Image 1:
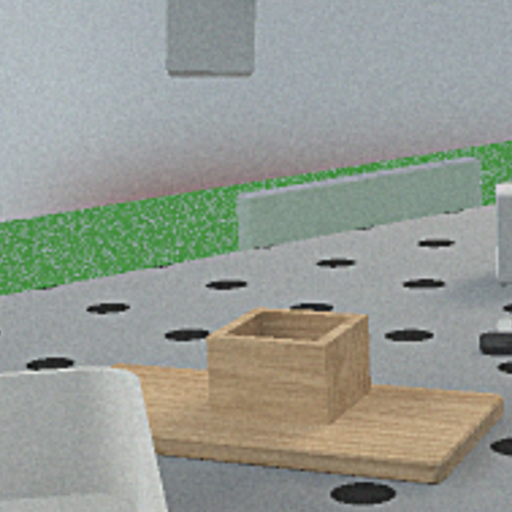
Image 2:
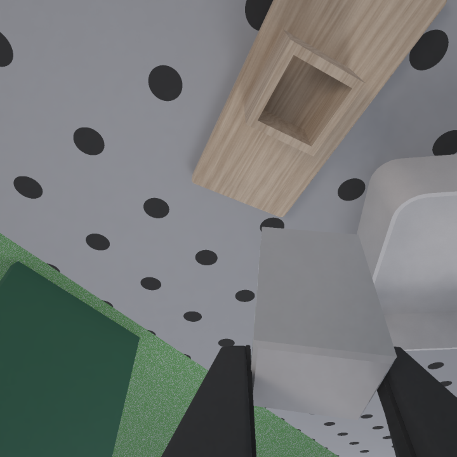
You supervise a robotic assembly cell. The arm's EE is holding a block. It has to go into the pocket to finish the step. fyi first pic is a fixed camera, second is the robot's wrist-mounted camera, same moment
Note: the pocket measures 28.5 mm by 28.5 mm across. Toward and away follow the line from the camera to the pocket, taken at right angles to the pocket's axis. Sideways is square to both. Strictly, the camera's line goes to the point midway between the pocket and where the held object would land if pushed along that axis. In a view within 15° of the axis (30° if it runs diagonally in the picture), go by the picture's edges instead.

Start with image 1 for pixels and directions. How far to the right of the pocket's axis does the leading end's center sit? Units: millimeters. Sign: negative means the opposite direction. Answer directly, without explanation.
-19.7

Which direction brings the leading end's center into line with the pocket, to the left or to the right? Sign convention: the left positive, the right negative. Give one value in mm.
-19.7
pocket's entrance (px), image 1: (288, 325)
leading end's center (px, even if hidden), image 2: (302, 262)
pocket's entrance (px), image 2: (303, 104)
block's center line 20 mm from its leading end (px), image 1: (210, 6)

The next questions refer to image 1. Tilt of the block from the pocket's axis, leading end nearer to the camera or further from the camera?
nearer

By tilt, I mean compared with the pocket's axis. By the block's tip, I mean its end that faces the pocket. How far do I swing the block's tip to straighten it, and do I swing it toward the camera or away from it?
7°, away from the camera
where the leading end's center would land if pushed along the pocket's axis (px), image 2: (274, 147)
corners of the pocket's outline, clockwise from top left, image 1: (223, 334), (262, 311), (351, 316), (316, 341)
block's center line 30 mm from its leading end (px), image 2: (310, 358)

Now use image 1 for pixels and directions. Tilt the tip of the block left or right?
Right
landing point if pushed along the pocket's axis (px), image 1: (221, 320)

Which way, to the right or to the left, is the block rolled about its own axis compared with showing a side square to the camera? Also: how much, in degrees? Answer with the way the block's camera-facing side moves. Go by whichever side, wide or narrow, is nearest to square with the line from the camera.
right, 1°

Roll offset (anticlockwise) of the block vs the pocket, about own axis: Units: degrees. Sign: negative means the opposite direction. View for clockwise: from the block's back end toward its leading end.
26
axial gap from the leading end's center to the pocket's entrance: 72.8 mm
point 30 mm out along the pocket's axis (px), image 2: (318, 135)
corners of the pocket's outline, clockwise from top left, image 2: (293, 54), (352, 88), (311, 146), (257, 120)

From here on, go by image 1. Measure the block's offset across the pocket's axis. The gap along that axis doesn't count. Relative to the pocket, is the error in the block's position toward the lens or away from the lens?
Away from the lens
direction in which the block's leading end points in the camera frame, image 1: [-0.01, 1.00, 0.06]
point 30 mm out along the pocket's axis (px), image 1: (284, 224)
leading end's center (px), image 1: (209, 75)
